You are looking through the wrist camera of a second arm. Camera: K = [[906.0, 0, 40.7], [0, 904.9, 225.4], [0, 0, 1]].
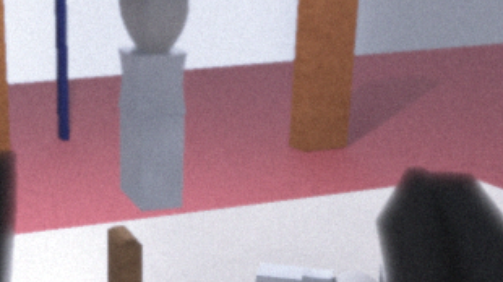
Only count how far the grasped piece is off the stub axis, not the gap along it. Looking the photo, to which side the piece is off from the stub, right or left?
Right
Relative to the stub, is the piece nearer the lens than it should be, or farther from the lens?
Farther
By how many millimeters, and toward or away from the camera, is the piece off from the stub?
3.1 mm away from the camera.
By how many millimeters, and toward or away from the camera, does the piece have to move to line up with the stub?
3.1 mm toward the camera.
